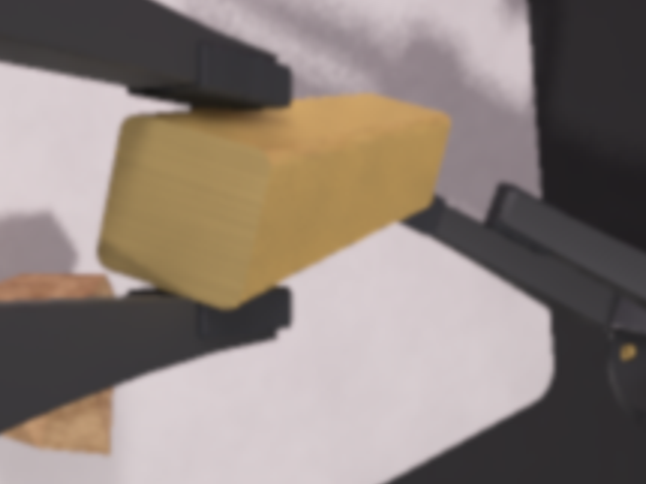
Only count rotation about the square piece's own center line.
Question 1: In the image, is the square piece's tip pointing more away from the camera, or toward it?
away
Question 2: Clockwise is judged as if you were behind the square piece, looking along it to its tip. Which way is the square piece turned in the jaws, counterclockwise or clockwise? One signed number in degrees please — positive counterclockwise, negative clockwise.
-17
